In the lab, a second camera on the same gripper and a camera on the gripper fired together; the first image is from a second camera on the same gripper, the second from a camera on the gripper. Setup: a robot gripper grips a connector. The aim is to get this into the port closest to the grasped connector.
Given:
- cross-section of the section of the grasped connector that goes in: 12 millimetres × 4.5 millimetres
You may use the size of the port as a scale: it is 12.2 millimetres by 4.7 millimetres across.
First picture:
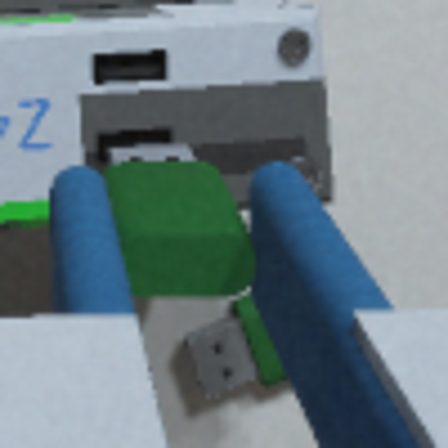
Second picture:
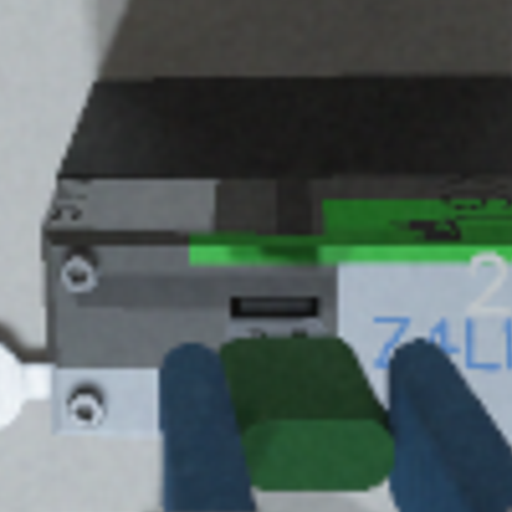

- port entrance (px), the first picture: (134, 145)
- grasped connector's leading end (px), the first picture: (149, 160)
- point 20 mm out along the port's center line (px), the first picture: (165, 171)
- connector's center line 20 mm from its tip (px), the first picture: (167, 210)
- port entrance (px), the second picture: (275, 313)
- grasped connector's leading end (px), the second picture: (273, 335)
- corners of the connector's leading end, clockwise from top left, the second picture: (227, 319), (318, 317), (319, 352), (228, 353)
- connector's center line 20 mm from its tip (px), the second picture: (293, 392)
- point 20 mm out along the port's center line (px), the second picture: (277, 385)
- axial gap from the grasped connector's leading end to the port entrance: 8 mm
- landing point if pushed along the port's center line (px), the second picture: (272, 307)
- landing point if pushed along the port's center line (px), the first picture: (137, 150)
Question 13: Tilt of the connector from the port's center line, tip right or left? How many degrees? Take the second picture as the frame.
left, 7 degrees
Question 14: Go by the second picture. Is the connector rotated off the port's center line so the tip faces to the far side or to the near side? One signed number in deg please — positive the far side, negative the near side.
+8
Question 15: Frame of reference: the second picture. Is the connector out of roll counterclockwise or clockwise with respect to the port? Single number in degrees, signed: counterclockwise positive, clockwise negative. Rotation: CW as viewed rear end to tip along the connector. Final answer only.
-1
